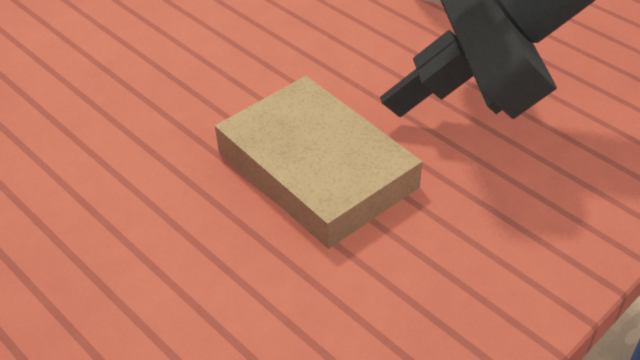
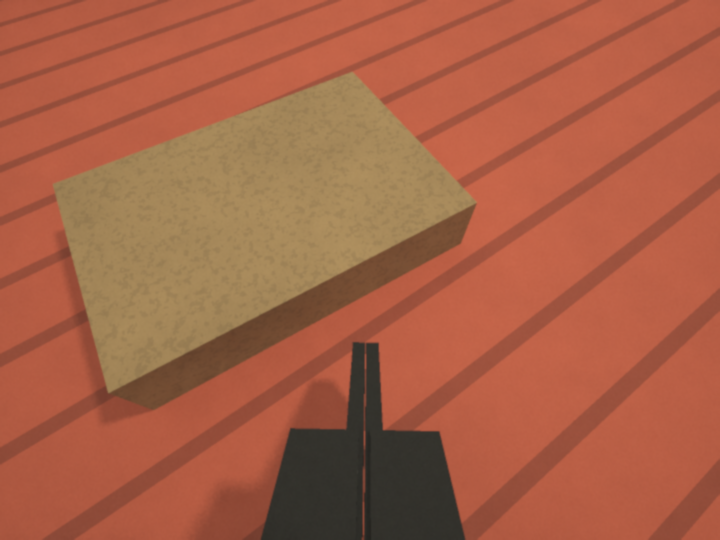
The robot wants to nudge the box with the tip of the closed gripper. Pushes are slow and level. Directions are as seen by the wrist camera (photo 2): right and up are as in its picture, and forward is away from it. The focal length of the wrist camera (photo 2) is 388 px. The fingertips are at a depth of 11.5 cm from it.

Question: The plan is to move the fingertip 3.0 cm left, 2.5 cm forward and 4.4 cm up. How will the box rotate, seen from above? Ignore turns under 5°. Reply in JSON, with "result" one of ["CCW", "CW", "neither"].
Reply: {"result": "neither"}

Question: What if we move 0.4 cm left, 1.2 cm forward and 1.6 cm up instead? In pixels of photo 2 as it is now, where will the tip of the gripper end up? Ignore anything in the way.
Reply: (353, 315)

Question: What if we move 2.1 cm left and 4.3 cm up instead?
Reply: (295, 229)

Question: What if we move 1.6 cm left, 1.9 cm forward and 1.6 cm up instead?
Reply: (317, 314)
